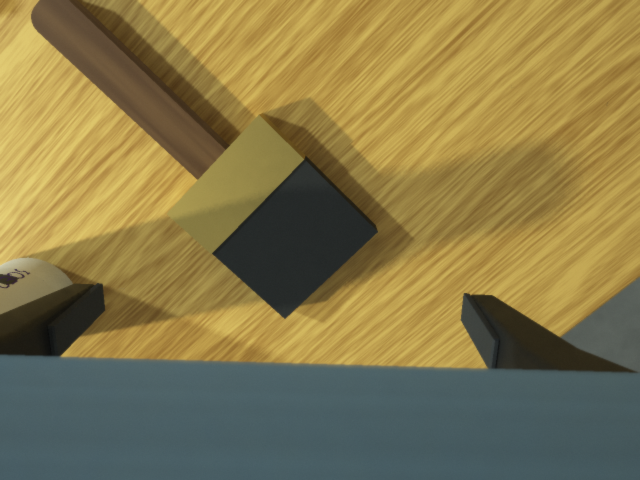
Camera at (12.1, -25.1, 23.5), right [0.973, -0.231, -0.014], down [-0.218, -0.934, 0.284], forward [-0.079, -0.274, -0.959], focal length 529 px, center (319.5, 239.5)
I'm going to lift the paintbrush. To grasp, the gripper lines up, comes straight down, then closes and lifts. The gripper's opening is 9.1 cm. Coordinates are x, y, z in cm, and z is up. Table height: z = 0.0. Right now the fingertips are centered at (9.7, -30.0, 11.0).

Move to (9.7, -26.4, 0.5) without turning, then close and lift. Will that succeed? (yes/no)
no

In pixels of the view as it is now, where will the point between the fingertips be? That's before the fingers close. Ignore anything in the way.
(281, 128)
